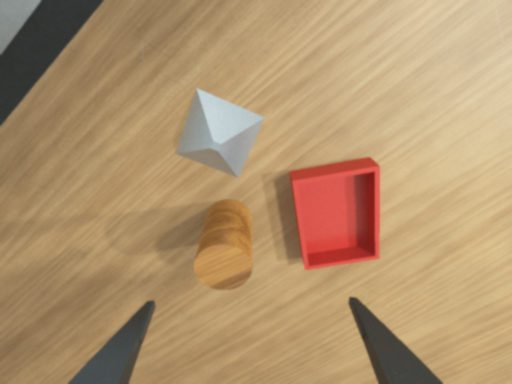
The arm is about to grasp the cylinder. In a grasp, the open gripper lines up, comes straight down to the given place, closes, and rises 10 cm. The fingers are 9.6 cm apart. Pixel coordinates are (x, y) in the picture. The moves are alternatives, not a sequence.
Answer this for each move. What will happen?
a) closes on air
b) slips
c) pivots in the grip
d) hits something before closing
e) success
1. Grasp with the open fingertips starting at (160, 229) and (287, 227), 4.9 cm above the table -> b
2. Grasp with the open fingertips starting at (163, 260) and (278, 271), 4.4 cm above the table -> b
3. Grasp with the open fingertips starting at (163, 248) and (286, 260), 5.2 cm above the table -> e
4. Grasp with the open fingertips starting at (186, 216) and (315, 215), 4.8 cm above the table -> a
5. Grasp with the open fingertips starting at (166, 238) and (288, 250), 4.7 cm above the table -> e
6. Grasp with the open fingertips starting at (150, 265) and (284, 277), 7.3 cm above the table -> a
